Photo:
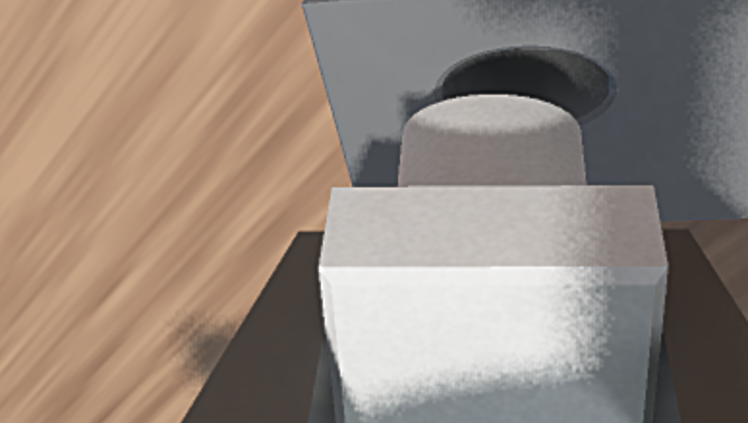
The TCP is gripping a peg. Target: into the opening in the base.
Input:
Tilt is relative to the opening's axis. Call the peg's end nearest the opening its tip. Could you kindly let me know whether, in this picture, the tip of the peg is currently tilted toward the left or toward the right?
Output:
The tip is tilted toward the left.
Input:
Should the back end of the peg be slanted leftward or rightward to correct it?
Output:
It should be slanted leftward.
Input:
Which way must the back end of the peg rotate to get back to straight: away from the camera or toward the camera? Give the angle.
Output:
Away from the camera, 2°
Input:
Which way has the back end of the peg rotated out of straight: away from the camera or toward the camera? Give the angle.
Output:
Toward the camera, 2°
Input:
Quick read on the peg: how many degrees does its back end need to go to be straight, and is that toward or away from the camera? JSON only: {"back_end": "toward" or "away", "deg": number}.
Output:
{"back_end": "away", "deg": 2}
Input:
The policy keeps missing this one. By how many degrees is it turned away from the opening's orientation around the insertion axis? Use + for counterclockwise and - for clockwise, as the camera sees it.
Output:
-9°
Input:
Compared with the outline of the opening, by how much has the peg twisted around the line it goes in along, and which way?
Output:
Clockwise, 9°.
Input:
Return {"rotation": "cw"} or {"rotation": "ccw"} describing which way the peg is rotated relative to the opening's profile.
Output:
{"rotation": "cw"}
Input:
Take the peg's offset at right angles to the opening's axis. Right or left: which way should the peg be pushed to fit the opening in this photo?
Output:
It should be pushed to the right.
